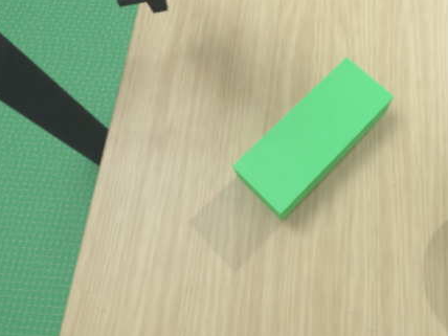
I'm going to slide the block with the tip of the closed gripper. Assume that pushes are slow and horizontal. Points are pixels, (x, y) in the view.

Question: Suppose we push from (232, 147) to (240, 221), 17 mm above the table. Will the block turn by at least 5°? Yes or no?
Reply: Yes

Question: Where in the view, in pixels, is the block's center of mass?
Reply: (314, 136)

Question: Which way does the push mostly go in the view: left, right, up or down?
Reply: down
